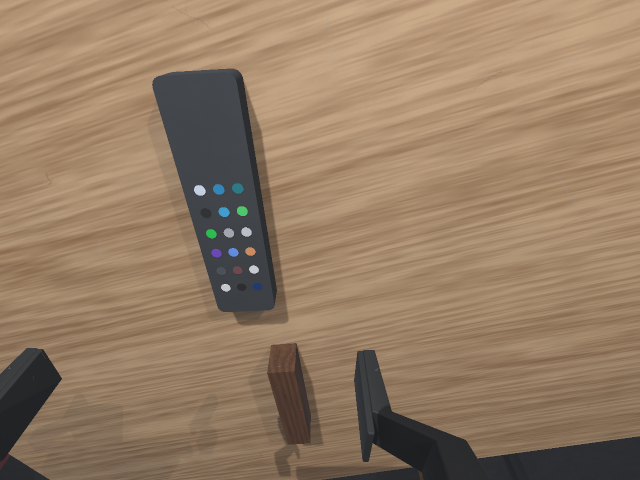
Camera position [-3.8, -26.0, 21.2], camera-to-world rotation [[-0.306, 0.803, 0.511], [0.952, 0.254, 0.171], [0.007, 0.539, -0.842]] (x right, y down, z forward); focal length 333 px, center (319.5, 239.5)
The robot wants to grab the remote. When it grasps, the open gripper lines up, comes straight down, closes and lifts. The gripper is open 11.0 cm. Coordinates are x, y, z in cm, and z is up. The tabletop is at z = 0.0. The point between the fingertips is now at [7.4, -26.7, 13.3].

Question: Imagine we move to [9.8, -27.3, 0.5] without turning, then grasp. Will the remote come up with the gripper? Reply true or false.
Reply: true

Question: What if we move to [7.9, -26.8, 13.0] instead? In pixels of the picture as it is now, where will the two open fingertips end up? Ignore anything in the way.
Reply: [56, 363] and [347, 364]

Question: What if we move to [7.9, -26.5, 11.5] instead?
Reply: [87, 335] and [350, 336]
